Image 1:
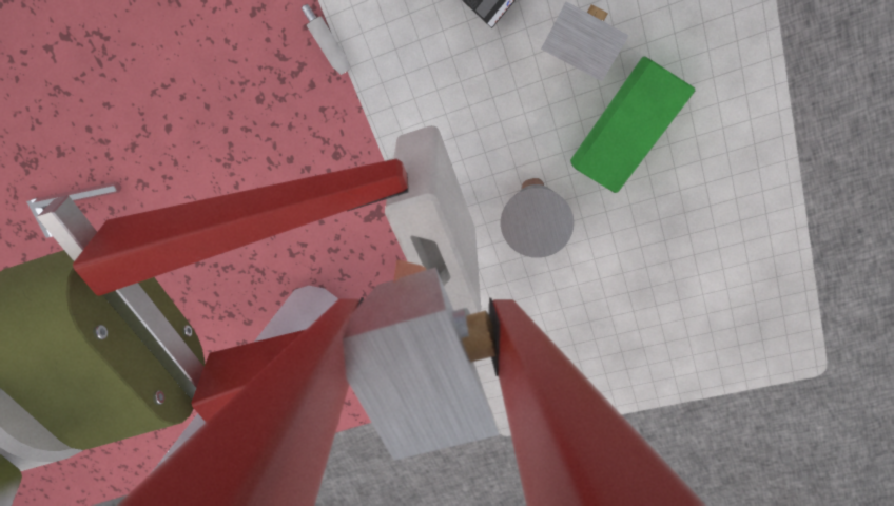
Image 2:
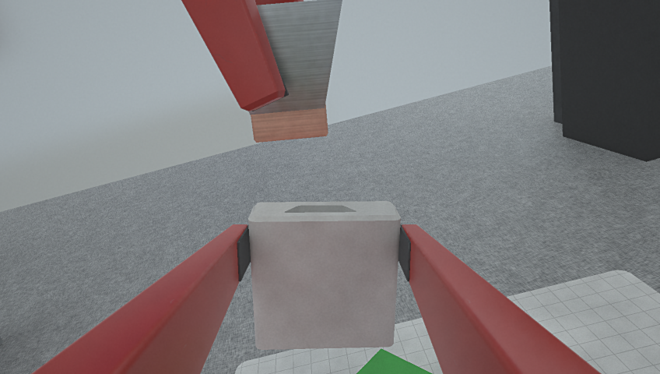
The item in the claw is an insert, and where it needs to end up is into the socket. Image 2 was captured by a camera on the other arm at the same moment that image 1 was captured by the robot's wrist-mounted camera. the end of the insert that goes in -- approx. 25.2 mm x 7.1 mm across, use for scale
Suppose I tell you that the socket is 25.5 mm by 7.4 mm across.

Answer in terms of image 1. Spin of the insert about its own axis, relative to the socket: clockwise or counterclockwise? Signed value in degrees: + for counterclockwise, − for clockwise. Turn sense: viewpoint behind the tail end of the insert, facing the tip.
0
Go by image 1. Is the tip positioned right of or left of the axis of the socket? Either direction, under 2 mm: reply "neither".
Left
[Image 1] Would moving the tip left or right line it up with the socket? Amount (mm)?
Right, 3 mm
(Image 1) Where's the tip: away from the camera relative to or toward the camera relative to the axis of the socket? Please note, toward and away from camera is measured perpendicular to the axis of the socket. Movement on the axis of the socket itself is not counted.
Toward
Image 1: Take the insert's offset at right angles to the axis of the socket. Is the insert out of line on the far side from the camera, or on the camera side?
On the camera side, 9 mm.
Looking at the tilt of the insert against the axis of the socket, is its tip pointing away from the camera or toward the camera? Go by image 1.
Away
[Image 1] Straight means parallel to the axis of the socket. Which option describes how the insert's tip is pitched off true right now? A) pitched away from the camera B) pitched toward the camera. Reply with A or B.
A
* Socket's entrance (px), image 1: (433, 262)
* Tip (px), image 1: (423, 290)
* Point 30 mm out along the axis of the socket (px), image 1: (431, 324)
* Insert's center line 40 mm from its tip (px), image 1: (417, 388)
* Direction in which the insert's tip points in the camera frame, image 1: [-0.01, -0.51, 0.86]
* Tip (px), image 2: (291, 137)
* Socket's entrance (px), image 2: (320, 208)
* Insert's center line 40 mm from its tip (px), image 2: (278, 13)
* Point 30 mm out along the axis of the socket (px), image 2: (320, 125)
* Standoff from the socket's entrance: 26 mm
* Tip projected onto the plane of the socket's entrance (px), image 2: (293, 208)
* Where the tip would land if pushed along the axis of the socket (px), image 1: (425, 239)
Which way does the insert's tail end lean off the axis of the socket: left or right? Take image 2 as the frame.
Left
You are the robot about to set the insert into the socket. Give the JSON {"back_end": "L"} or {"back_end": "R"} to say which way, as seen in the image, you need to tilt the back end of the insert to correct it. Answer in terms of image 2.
{"back_end": "R"}
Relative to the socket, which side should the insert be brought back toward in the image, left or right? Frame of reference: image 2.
Right
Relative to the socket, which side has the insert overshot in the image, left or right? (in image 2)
Left
